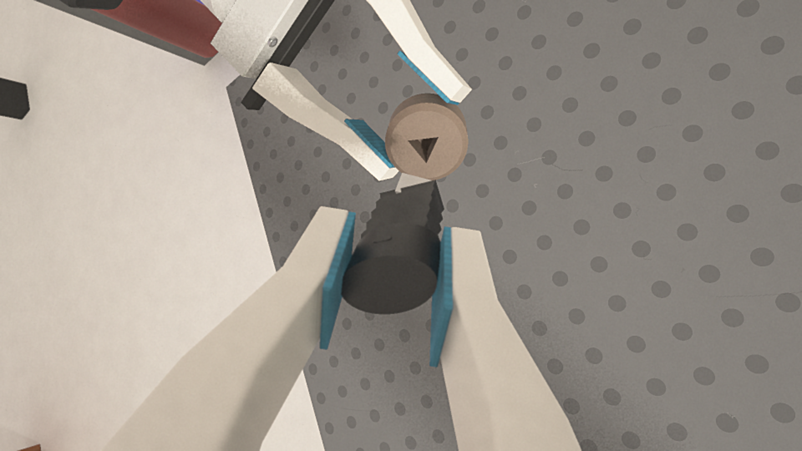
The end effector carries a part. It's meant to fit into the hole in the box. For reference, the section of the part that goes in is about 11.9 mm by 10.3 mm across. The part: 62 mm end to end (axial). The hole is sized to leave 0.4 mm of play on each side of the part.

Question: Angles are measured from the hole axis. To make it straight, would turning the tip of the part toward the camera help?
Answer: Yes

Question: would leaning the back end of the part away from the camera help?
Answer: yes

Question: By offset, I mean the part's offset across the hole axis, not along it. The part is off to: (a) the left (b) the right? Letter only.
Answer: a

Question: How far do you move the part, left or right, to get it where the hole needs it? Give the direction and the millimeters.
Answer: 1.4 mm right

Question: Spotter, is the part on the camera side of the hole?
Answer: Yes

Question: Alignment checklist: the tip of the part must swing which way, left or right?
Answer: left

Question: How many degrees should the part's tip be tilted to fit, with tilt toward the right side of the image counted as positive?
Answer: -4°

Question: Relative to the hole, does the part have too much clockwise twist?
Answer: Yes.
